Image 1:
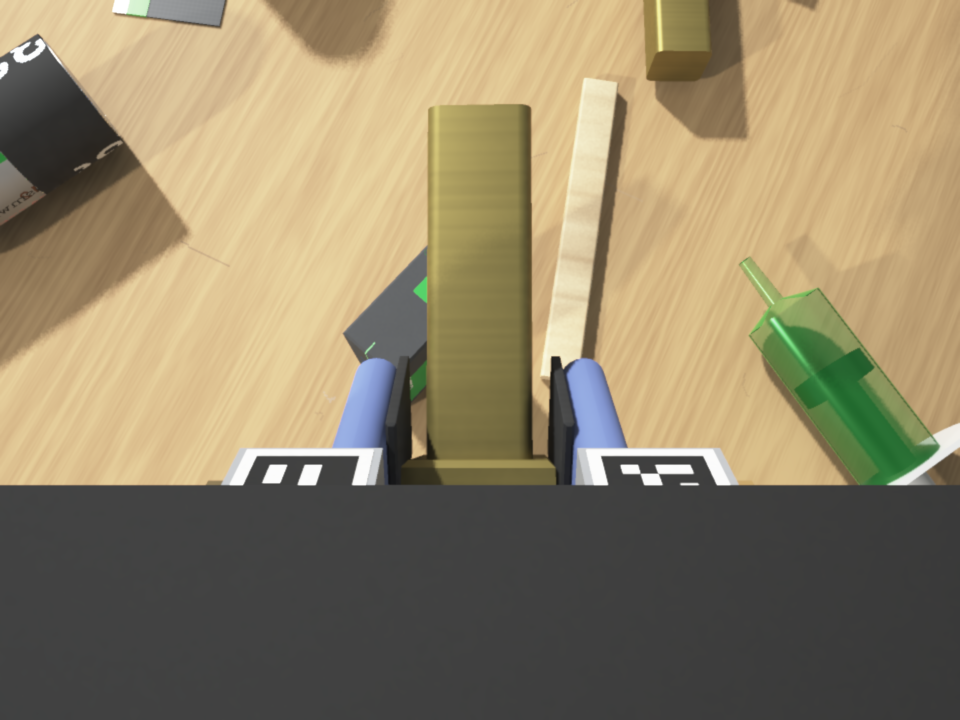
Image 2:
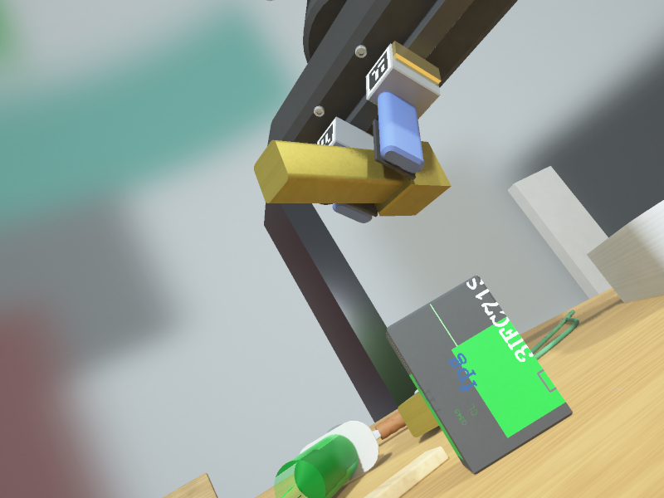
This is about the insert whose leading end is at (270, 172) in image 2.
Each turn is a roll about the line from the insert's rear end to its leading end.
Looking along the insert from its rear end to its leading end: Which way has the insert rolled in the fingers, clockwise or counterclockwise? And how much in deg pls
3° counterclockwise
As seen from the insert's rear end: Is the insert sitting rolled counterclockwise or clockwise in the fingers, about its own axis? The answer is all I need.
Counterclockwise
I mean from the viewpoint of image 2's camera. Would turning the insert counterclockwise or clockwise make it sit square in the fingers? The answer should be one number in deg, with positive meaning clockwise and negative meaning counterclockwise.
-3
